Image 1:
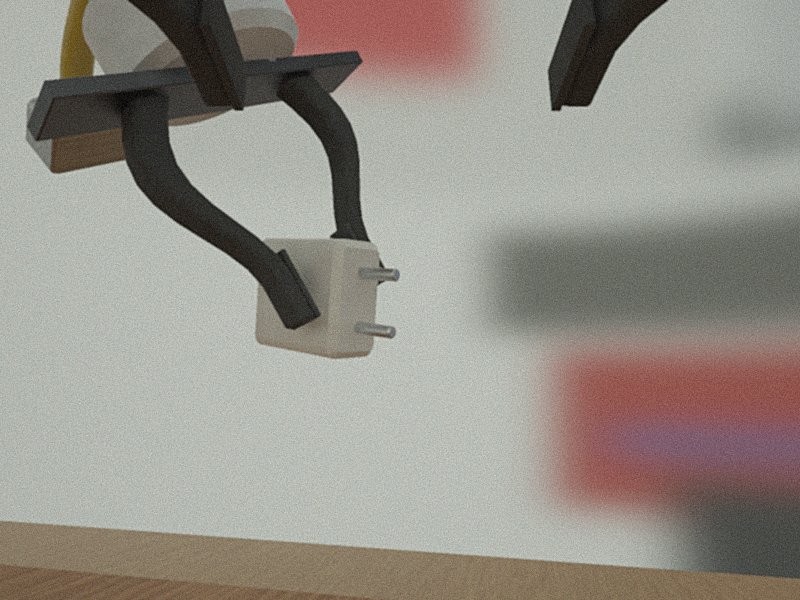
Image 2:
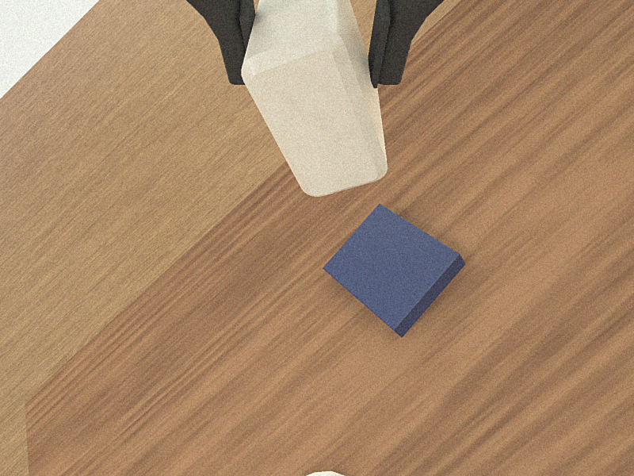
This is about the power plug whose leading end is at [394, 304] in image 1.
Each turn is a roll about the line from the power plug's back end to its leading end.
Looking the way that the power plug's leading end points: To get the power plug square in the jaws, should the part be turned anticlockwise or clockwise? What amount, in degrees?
21.7° clockwise

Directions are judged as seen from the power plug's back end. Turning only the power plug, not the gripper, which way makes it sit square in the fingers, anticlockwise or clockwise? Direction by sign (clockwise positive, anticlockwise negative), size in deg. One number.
21.7

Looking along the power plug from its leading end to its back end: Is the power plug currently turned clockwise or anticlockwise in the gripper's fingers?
clockwise

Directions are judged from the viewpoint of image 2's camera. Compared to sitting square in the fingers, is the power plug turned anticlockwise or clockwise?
anticlockwise
